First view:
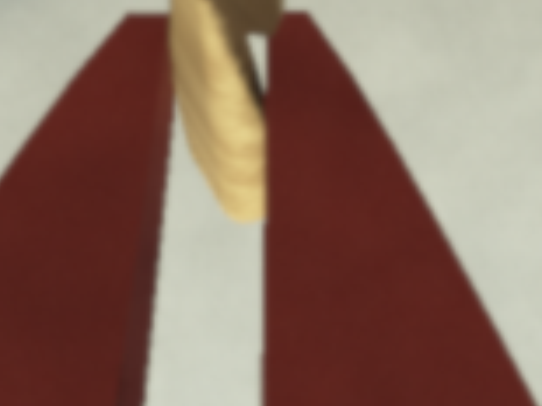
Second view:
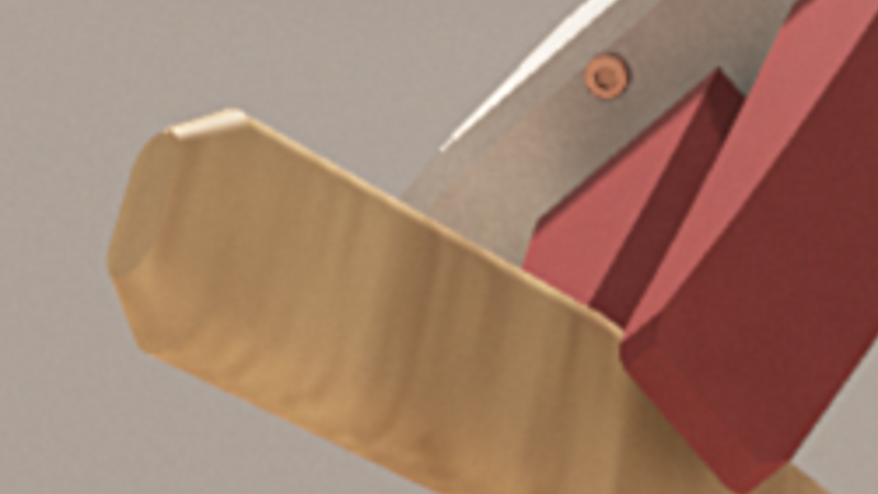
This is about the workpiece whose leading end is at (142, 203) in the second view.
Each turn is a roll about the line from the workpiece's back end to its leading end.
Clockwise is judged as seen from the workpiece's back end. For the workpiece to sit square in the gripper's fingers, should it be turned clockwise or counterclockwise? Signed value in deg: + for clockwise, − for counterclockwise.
+30

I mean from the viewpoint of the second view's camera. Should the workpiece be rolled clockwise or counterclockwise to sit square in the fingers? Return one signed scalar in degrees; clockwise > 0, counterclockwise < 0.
-30

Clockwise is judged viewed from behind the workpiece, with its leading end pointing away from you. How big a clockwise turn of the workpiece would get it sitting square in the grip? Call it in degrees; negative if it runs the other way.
+30
